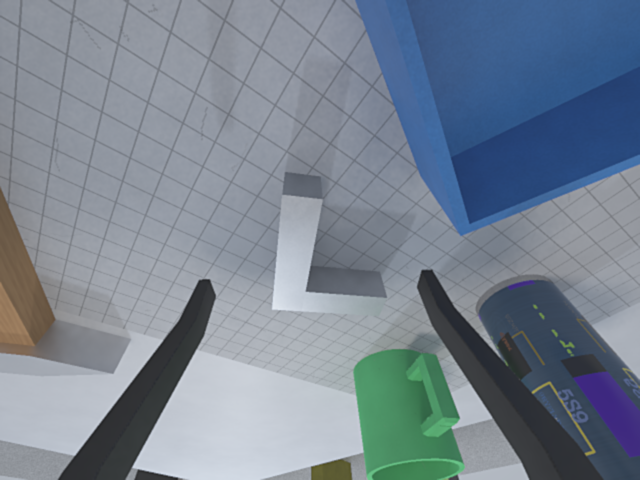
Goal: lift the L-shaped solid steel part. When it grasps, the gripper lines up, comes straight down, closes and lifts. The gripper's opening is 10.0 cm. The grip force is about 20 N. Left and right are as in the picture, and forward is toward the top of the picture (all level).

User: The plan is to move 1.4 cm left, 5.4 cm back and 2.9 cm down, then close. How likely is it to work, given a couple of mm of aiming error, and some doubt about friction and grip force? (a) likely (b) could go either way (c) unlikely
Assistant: c

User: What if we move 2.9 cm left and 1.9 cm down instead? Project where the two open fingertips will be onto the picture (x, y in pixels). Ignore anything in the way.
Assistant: (167, 261) and (355, 253)

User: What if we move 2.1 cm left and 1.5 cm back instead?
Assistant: (178, 308) and (372, 299)

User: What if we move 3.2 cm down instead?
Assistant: (227, 244) and (401, 237)

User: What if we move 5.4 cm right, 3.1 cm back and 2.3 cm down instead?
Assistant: (322, 291) and (482, 283)
